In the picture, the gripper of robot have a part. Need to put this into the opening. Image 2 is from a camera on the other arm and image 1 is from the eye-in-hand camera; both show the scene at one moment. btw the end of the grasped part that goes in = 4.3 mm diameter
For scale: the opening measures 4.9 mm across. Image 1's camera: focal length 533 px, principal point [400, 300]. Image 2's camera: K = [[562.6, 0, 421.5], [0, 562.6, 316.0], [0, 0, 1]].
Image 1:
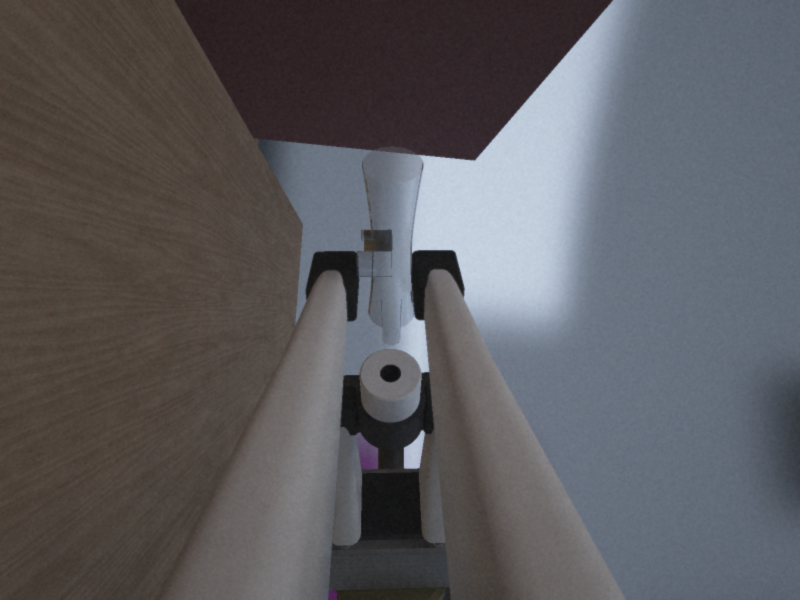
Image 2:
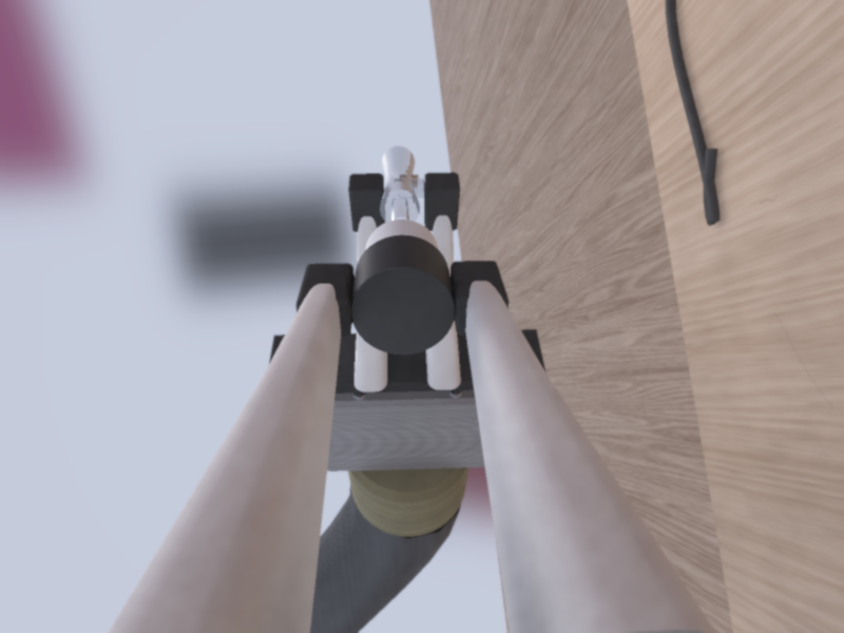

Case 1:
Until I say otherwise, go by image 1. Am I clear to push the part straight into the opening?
Yes. It's lined up and straight, so guide it straight in.
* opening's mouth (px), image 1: [390, 373]
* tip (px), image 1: [391, 338]
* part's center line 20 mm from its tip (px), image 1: [391, 278]
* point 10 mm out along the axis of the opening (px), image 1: [390, 349]
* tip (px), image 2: [400, 224]
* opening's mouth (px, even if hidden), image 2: [401, 252]
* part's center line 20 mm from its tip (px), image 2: [399, 194]
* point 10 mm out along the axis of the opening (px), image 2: [401, 232]
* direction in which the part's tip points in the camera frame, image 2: [0.05, 0.54, -0.84]
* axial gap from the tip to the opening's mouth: 14.6 mm
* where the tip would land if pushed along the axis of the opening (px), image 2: [401, 252]
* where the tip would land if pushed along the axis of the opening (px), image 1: [391, 373]
